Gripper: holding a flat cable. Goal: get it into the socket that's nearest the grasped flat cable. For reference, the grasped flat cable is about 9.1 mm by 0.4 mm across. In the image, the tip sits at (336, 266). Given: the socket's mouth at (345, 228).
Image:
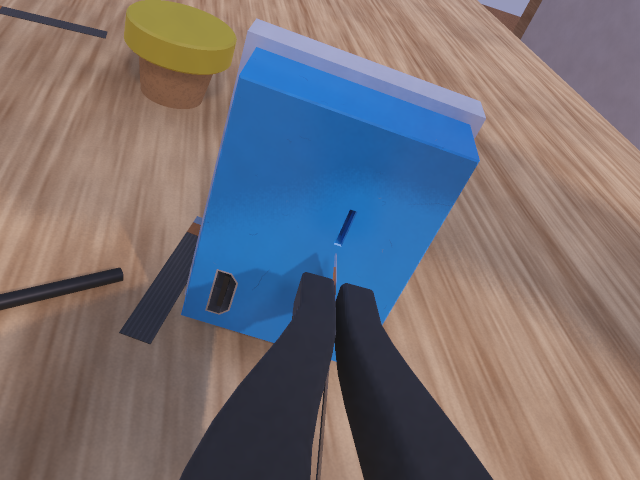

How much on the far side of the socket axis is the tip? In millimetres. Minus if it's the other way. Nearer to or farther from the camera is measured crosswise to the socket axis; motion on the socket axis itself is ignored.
8.3
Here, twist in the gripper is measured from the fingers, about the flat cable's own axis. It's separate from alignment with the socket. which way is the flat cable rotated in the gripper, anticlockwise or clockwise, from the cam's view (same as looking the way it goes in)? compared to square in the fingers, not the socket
anticlockwise
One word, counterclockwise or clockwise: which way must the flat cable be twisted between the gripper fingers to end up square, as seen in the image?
clockwise
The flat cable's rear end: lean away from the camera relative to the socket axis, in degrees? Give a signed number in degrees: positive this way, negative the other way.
10
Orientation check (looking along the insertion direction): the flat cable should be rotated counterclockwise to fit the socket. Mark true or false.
False
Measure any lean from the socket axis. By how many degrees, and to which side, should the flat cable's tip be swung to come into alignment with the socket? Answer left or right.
2 degrees, right
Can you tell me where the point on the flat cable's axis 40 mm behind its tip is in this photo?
(321, 434)
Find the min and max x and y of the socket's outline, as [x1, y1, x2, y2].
[334, 210, 355, 245]
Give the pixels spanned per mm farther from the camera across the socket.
3.6
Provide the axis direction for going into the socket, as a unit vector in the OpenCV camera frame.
[0.10, -0.60, 0.79]
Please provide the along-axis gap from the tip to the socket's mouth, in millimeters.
3.9 mm
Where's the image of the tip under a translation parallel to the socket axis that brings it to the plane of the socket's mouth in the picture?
(337, 255)
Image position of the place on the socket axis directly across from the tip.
(344, 238)
